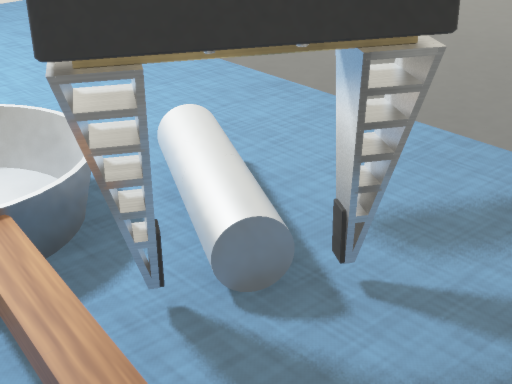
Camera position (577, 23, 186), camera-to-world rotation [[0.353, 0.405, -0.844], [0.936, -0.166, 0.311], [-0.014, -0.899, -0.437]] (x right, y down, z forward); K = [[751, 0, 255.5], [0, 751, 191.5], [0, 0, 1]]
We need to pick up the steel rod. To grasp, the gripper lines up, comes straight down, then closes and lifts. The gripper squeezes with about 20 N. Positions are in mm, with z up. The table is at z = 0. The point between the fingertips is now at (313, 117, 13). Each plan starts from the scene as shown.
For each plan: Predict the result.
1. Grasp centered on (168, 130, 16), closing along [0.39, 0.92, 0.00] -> It swings in the fingers, since they grip too far from its center of mass.
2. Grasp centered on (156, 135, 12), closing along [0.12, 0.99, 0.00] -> It slips out as the fingers close.
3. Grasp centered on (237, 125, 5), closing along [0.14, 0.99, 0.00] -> It's held firmly, and lifts cleanly.
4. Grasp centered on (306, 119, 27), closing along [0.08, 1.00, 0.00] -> It slips out of the fingers as they lift.
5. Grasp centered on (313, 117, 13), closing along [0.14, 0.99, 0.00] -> It swings in the fingers, since they grip too far from its center of mass.
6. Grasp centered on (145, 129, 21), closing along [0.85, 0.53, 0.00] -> A finger hits the steel rod on the way in.
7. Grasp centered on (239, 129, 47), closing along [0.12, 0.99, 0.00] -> The fingers miss it, and close on air.
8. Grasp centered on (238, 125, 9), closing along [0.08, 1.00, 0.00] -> It's held firmly, and lifts cleanly.
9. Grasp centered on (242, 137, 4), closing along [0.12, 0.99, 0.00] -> It's held firmly, and lifts cleanly.
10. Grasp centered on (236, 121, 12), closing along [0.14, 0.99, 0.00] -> It's held firmly, and lifts cleanly.
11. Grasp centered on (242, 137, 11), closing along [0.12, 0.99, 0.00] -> It's held firmly, and lifts cleanly.
